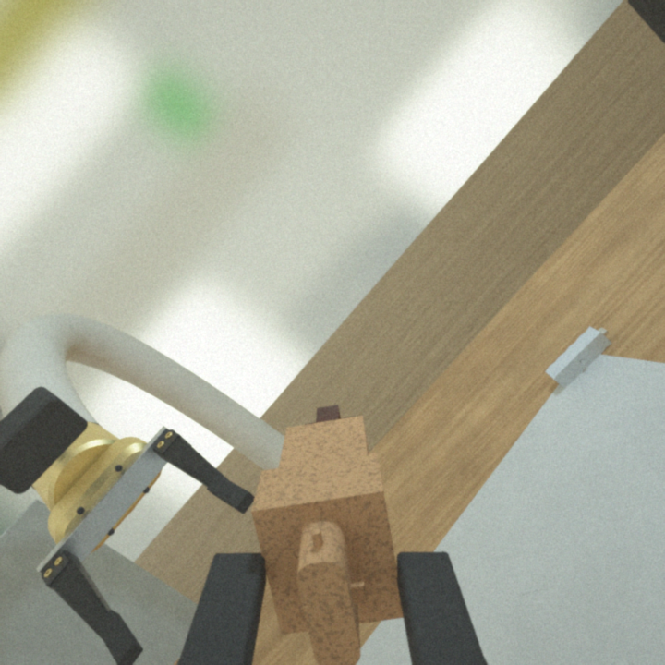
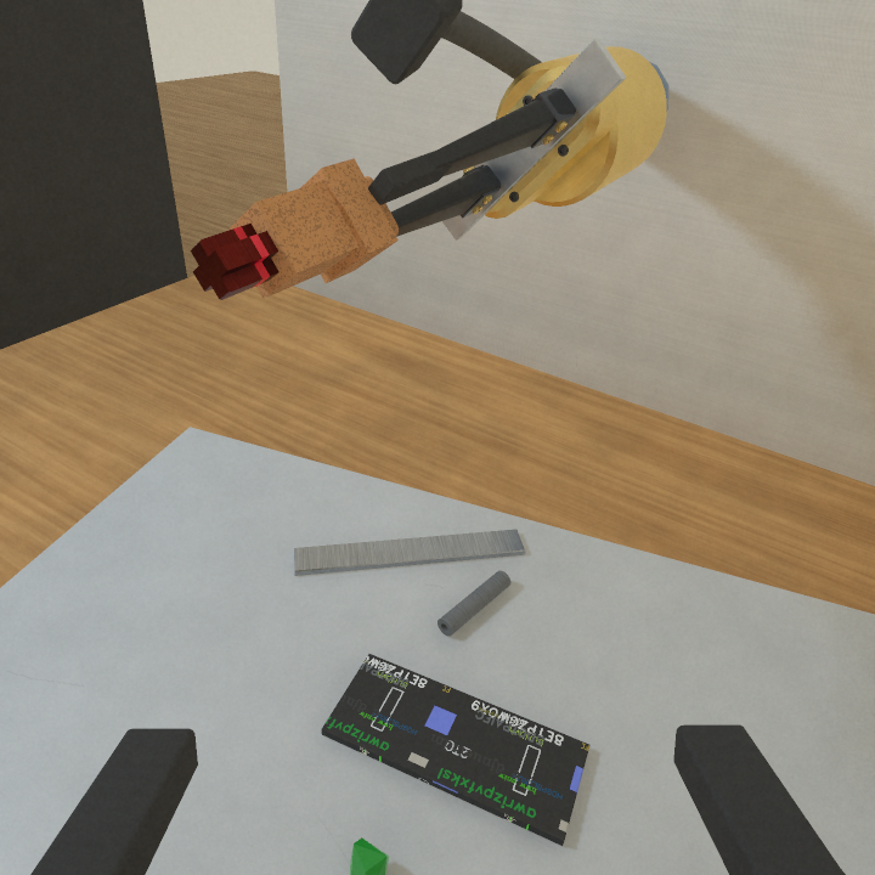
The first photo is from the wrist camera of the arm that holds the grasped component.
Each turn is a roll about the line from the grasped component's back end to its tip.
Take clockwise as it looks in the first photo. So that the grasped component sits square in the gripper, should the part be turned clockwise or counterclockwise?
Clockwise

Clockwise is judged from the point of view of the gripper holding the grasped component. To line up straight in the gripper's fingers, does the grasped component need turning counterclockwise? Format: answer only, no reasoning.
No

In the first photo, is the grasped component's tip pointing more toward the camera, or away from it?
Away

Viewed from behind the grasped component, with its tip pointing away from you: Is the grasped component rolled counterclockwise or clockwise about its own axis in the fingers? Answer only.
Counterclockwise
